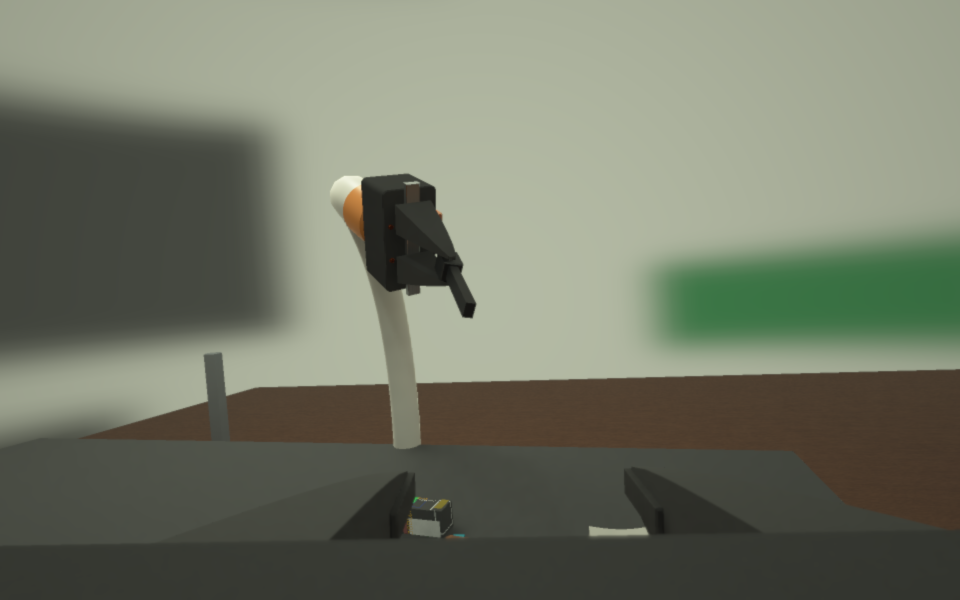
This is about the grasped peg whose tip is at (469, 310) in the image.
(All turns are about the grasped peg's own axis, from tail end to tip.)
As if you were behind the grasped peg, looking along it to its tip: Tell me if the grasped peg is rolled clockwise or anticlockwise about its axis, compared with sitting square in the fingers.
Anticlockwise
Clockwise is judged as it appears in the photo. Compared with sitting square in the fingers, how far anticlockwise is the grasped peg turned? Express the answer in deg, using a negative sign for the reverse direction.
-11
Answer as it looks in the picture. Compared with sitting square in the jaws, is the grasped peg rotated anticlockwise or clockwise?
Clockwise
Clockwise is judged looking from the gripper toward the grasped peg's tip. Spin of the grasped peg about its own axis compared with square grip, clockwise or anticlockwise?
Anticlockwise
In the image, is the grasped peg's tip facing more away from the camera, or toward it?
Toward
